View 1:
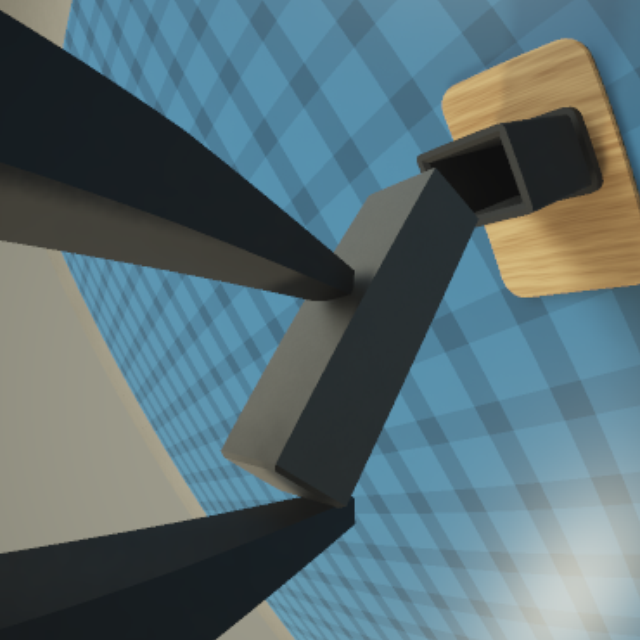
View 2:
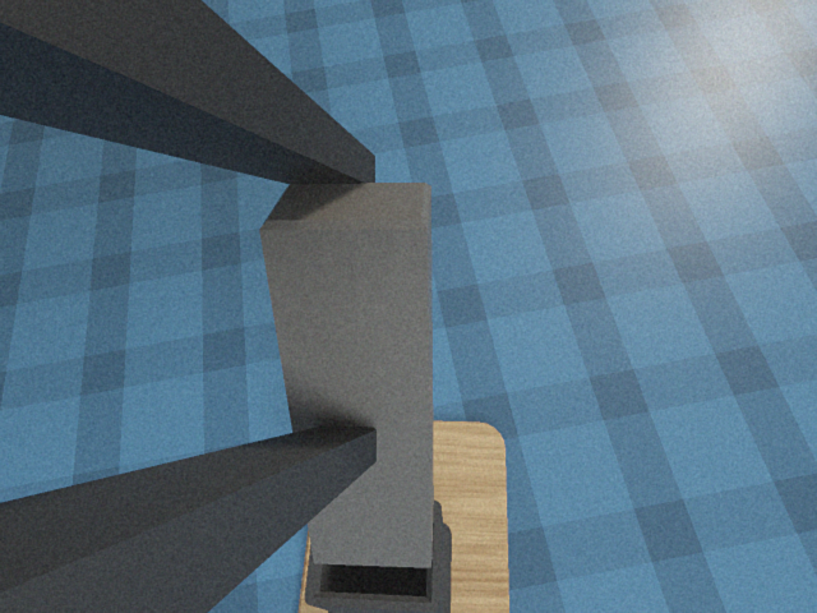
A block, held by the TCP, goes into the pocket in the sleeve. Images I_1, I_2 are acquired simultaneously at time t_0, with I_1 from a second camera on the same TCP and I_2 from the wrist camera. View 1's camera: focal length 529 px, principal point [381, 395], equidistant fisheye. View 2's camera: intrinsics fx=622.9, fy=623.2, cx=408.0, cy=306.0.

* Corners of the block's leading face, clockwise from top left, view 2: [332, 504], [429, 506], [426, 566], [319, 562]
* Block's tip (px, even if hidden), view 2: [377, 533]
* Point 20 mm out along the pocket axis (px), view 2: [362, 536]
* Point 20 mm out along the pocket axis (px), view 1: [422, 199]
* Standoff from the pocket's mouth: 17.3 mm
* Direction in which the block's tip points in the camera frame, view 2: [0.03, 0.86, 0.52]
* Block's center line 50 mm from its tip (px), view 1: [324, 389]
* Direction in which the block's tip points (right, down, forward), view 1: [0.40, -0.85, 0.33]
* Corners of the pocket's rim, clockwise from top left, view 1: [426, 163], [497, 136], [520, 204], [448, 223]
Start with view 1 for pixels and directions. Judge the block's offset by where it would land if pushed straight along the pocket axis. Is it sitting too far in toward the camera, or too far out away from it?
Too far out away from it
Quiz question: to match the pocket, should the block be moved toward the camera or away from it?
Toward it
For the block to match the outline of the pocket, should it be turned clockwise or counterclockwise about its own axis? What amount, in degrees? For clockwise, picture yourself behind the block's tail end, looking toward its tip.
Clockwise, 1 deg
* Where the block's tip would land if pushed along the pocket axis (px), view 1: [465, 188]
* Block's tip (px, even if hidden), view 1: [423, 203]
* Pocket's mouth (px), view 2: [374, 551]
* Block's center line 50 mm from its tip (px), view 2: [360, 317]
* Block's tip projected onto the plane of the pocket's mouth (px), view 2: [385, 546]
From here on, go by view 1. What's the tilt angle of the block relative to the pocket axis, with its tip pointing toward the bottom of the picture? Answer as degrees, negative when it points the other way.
-30
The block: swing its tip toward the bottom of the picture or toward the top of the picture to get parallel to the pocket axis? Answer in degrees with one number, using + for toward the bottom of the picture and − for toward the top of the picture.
30
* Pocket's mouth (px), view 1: [471, 182]
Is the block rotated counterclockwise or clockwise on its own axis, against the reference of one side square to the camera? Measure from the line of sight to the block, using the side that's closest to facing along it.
Clockwise
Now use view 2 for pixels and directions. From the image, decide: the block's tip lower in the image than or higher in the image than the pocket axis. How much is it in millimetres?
Higher, 1.0 mm
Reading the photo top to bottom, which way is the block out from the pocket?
Toward the top
